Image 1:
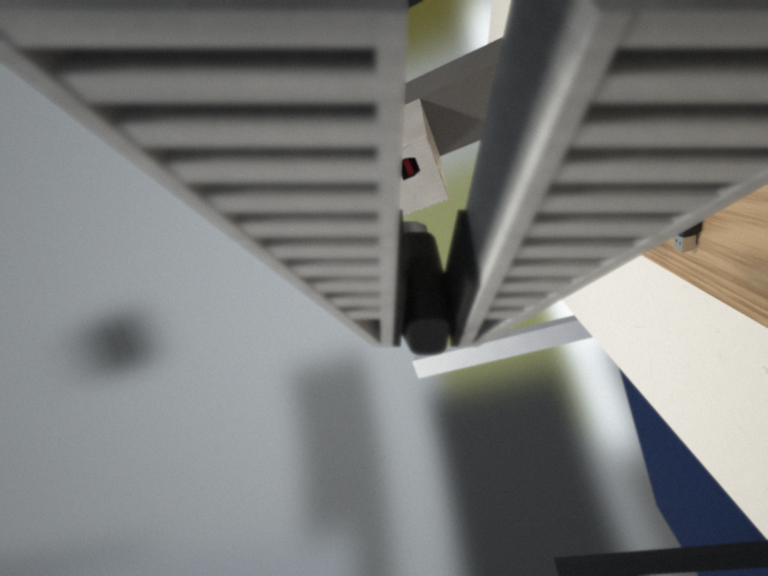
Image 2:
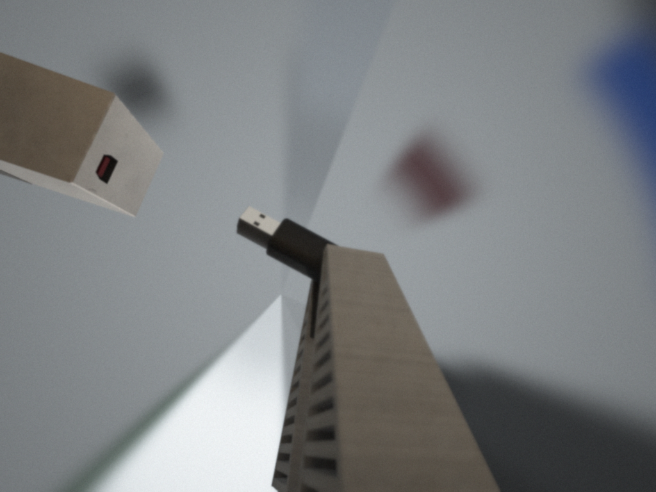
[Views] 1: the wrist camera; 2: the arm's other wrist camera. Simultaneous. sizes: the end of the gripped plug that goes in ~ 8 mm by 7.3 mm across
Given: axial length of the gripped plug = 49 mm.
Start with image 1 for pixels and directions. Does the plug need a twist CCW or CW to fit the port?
It needs a 24° twist CCW.
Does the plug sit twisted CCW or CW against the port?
It sits twisted 24° CW.
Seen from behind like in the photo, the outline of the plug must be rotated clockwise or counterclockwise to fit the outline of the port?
counterclockwise
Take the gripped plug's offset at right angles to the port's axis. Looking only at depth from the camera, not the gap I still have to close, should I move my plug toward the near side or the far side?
Toward the far side.
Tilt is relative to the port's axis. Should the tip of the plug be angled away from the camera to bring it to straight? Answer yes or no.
no
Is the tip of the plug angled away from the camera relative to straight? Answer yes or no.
yes
